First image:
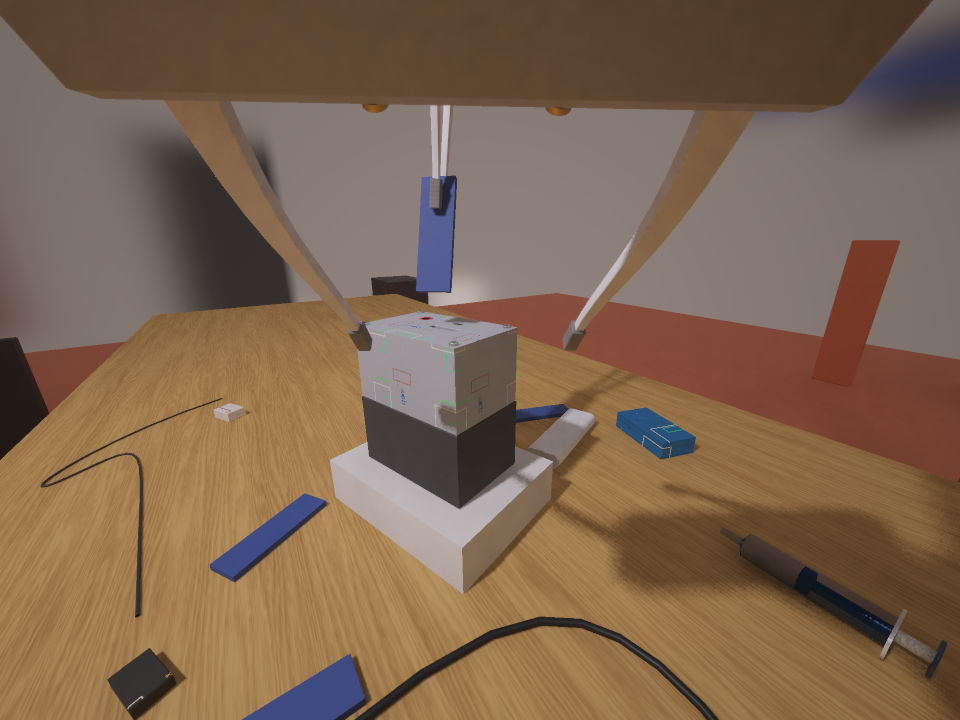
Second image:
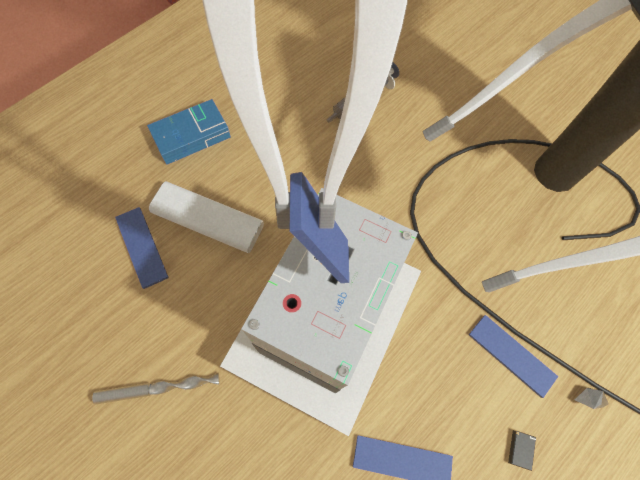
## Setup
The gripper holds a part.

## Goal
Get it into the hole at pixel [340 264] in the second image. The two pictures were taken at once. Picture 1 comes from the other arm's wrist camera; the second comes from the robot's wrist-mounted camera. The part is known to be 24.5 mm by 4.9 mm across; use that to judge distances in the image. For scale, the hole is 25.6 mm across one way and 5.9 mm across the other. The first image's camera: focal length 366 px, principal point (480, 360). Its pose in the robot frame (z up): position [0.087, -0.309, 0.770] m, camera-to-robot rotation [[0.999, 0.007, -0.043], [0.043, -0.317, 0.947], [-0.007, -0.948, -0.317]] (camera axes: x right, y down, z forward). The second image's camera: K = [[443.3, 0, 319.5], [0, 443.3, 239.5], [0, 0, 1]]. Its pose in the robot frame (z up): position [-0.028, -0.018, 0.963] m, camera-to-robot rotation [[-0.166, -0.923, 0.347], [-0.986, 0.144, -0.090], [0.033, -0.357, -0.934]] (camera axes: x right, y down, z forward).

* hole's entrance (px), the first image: (444, 328)
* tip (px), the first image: (433, 291)
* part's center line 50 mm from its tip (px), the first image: (437, 220)
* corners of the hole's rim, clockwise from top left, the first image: (428, 326), (434, 324), (460, 329), (454, 331)
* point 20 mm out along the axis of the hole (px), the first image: (443, 300)
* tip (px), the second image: (344, 261)
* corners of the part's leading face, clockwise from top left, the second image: (339, 240), (348, 239), (349, 282), (340, 283)
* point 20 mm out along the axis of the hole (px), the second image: (343, 253)
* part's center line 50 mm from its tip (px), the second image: (318, 228)
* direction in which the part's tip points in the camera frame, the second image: [0.28, 0.34, 0.90]
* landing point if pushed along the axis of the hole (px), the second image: (340, 274)
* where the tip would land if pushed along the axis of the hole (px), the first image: (435, 327)
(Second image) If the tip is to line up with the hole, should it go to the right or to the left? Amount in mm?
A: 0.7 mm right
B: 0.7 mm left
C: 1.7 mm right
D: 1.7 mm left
D
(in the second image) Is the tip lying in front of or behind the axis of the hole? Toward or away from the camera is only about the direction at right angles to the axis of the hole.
in front
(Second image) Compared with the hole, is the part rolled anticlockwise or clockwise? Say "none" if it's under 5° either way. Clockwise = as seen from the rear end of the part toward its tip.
anticlockwise
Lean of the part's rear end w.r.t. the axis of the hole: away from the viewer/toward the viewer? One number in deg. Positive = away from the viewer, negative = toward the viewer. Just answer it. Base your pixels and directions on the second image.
-5
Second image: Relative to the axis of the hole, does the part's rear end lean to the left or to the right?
left
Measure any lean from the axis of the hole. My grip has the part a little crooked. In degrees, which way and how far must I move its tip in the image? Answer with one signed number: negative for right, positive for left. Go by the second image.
18°
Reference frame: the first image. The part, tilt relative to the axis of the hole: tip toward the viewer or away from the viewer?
toward
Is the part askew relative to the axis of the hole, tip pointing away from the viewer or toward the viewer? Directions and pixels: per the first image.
toward
